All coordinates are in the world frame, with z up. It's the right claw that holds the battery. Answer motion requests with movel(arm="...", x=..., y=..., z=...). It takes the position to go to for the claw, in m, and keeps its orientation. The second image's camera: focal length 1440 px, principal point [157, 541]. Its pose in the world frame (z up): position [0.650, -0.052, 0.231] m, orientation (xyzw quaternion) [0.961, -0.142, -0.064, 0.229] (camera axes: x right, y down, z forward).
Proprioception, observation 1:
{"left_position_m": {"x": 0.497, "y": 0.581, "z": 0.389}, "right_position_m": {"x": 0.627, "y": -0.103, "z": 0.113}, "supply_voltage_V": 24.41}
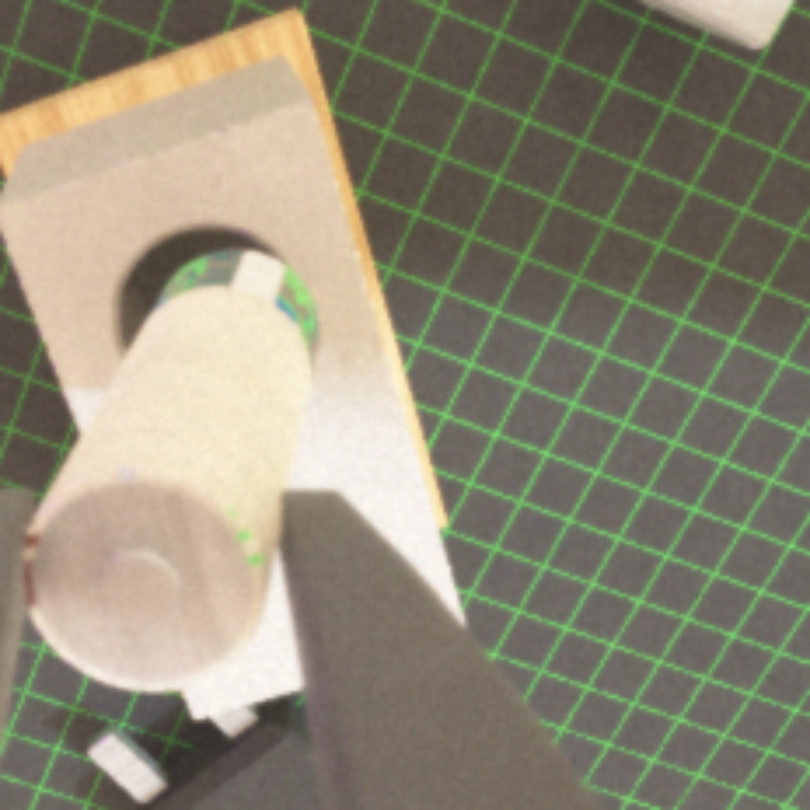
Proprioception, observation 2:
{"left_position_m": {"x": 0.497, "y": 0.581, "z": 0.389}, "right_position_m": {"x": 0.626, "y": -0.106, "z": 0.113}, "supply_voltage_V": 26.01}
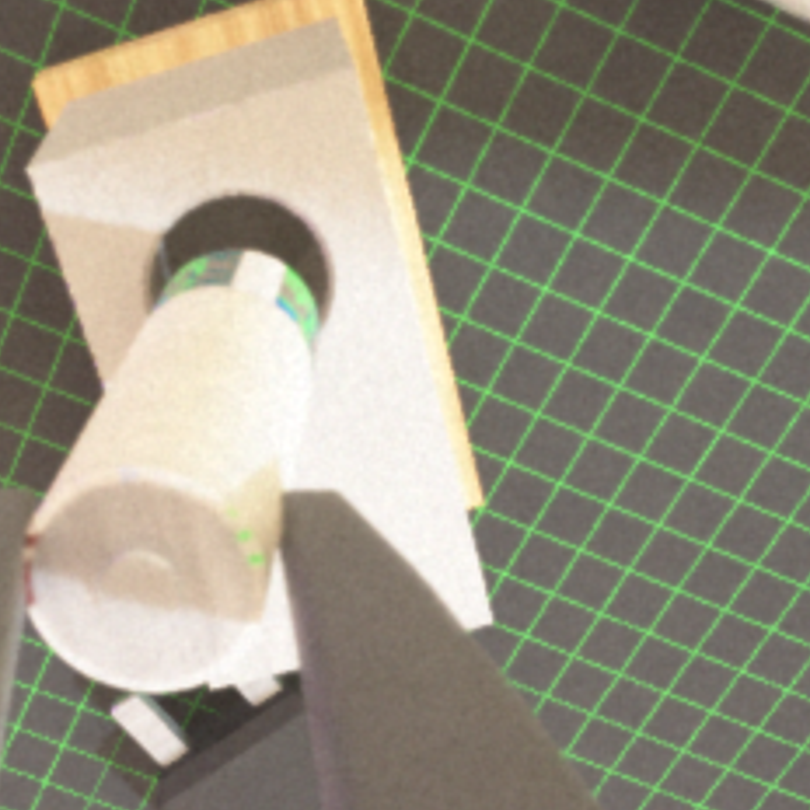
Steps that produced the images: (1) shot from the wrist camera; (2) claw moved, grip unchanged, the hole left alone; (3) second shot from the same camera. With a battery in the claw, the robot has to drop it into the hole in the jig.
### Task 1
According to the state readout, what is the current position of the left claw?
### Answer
{"x": 0.497, "y": 0.581, "z": 0.389}

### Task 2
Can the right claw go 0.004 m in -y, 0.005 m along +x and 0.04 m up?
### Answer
movel(arm="right", x=0.631, y=-0.110, z=0.153)
